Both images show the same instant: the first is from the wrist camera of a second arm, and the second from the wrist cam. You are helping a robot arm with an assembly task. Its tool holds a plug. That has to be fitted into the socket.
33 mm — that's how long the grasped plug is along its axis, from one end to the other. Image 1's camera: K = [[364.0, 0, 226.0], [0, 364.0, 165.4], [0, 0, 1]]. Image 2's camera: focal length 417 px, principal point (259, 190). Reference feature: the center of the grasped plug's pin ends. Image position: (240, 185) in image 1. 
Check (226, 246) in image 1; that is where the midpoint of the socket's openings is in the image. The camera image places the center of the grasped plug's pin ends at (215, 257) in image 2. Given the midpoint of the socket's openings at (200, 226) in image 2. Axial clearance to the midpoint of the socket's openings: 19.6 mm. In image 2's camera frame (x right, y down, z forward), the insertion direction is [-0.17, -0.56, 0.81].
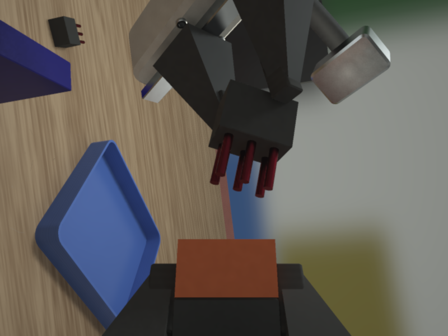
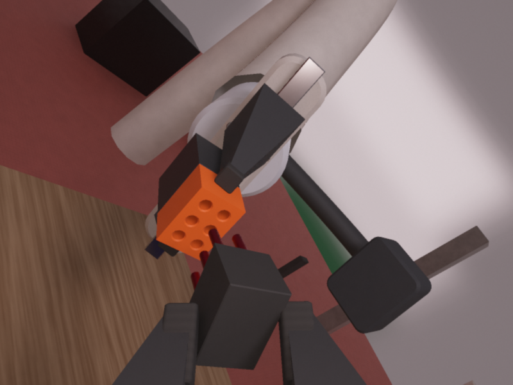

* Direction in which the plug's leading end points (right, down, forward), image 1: [-0.20, 0.88, -0.42]
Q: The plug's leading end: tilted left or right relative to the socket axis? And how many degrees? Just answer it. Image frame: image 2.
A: Left, 7°
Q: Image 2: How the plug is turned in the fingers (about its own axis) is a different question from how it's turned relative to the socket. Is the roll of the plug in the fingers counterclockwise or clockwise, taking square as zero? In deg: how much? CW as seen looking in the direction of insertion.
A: Clockwise, 23°
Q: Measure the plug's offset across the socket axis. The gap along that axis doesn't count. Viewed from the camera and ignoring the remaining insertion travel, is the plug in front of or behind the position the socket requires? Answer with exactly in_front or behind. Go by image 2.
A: in_front
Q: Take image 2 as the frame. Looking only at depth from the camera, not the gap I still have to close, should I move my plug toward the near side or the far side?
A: Toward the far side.
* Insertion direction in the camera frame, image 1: [0.00, 0.90, -0.43]
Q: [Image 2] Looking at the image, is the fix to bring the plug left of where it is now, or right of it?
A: The fix is to bring it left.
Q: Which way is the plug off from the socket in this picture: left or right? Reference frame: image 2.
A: right
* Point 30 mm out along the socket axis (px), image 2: (206, 289)
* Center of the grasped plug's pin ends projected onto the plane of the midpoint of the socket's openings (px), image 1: (241, 246)
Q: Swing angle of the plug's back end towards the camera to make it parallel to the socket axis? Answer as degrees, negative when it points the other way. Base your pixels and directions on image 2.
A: -9
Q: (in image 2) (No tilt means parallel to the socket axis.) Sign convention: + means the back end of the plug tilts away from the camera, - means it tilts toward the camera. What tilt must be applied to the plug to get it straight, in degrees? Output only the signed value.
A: +9
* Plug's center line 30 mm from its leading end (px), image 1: (255, 110)
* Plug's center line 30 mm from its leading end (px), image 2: (239, 322)
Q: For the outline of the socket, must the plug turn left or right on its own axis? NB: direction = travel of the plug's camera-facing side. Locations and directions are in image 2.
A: Right
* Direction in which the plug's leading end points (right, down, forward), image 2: [-0.29, -0.41, 0.86]
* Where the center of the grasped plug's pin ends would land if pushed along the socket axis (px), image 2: (211, 218)
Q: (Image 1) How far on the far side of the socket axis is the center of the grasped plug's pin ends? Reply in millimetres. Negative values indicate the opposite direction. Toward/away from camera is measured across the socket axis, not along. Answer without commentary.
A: -1.0
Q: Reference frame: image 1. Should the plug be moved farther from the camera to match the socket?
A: Yes
